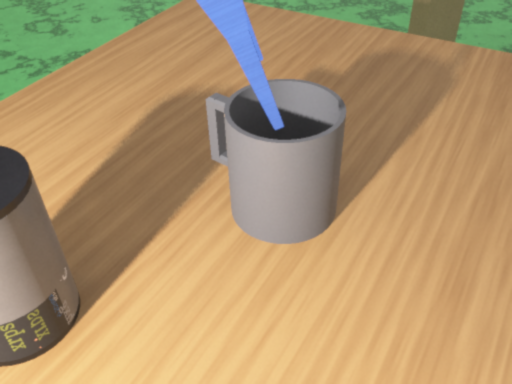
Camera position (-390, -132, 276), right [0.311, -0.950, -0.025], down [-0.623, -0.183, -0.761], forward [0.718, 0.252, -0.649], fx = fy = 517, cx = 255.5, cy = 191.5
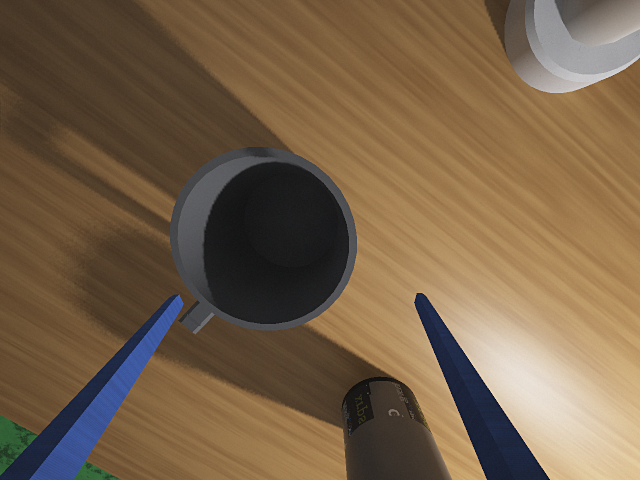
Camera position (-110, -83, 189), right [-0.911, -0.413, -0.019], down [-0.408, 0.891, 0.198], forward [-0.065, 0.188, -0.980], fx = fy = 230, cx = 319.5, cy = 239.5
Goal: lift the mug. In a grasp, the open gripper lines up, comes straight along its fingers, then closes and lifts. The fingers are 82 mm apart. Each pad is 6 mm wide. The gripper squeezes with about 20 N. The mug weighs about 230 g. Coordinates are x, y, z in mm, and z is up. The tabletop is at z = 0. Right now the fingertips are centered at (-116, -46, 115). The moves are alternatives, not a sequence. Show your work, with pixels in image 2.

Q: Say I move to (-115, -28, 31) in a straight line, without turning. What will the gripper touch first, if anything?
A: Path of the gripper's tip: (297, 298) to (299, 266)
Height above the table: 115 mm to 31 mm
After 30 mm, a finger hits the mug at (204, 296).
Answer: The mug

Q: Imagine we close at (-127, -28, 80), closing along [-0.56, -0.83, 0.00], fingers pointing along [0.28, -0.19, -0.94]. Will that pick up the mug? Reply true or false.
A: Open fingertips: (245, 343) and (380, 267)
Their height above the table: 80 mm
Way in: clear.
The fingers overlap it by 10 mm from their tips.
They only catch its edge, so the first finger pushes it aside.
Answer: false

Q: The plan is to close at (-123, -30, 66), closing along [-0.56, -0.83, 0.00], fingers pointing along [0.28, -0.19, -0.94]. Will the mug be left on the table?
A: Open fingertips: (249, 322) and (370, 253)
Their height above the table: 66 mm
Way in: clear.
The fingers overlap it by 24 mm from their tips.
They only catch its edge, so the first finger pushes it aside.
Answer: Yes
